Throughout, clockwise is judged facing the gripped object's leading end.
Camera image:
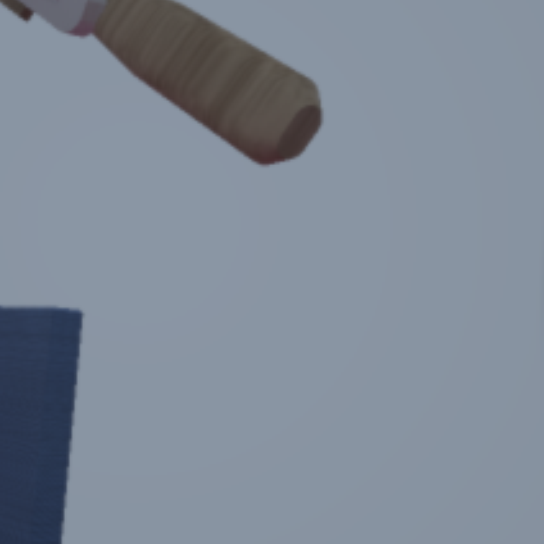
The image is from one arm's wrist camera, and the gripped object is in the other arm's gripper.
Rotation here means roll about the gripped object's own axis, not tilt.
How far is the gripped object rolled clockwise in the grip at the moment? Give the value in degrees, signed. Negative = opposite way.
19
